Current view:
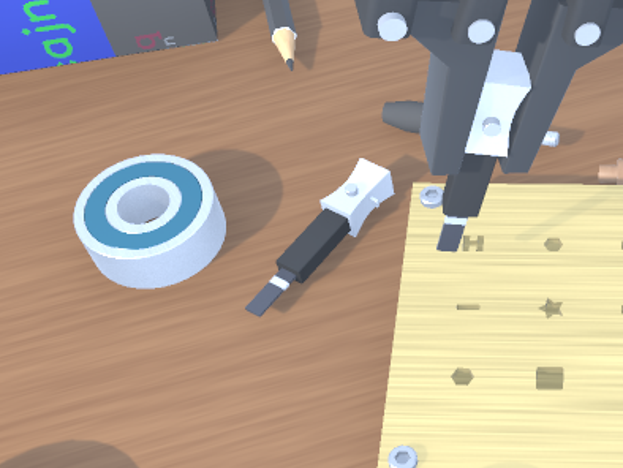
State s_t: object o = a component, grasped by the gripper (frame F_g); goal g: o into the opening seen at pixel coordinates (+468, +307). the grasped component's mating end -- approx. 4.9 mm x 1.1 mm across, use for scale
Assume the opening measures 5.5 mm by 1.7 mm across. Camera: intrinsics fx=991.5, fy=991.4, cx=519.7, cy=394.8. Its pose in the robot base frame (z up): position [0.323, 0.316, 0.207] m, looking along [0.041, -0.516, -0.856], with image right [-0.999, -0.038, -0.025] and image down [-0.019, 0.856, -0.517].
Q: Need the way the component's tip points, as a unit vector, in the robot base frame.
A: [0.28, 0.01, -0.96]

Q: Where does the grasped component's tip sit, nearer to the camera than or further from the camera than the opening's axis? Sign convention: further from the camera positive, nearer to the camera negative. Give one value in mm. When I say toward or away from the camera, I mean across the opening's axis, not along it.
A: 8

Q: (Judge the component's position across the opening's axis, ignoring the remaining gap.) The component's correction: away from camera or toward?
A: Toward the camera.

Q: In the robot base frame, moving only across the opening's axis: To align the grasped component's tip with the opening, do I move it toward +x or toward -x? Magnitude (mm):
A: 4 mm -x

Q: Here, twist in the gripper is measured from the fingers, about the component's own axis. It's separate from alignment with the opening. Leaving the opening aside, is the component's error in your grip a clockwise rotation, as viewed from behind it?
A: Yes

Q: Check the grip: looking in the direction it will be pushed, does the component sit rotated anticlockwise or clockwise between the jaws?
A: It sits rotated clockwise between the jaws.

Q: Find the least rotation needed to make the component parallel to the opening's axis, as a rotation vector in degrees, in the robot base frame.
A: [-1, 16, 0]

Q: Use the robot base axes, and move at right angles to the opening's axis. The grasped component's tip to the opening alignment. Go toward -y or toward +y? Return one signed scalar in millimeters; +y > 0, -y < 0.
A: 7

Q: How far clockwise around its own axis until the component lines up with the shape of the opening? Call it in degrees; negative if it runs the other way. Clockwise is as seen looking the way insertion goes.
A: 8.9

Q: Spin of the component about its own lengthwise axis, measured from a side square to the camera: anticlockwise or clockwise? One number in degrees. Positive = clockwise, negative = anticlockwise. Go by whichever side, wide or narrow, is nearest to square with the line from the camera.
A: -17.7

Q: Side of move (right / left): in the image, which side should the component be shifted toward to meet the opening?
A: Right

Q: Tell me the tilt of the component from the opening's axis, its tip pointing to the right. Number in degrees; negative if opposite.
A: -15.9

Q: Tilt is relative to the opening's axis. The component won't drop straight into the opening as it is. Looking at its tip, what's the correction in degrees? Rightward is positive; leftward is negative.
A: +15.9°
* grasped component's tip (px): (446, 249)
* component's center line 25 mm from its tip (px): (469, 175)
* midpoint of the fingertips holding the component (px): (474, 152)
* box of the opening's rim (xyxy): [456, 303, 479, 310]
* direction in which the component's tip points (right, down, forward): [-0.25, 0.50, 0.83]
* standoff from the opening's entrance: 13 mm
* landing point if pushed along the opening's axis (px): (451, 283)
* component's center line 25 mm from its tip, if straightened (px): (436, 172)
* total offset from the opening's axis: 8 mm
